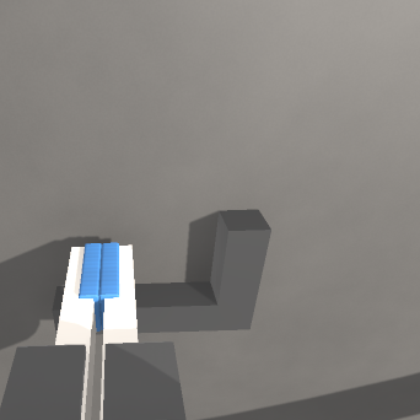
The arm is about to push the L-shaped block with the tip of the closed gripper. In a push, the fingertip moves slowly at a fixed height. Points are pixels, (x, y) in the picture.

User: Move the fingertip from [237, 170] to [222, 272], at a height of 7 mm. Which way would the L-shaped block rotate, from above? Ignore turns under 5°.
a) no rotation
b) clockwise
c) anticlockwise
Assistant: b
